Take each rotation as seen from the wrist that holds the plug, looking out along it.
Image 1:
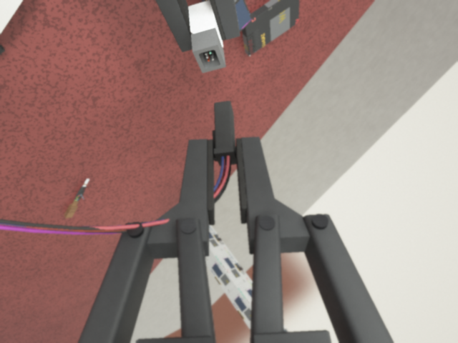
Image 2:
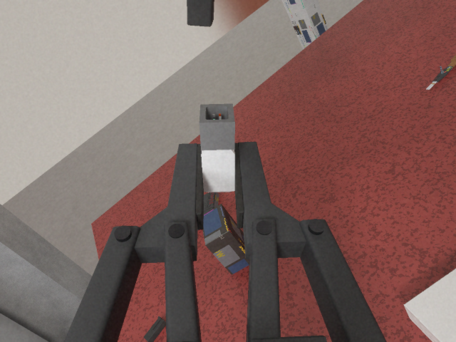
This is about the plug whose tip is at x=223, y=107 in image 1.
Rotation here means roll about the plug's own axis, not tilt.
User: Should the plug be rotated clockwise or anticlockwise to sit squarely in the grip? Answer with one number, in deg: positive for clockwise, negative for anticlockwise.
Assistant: +9
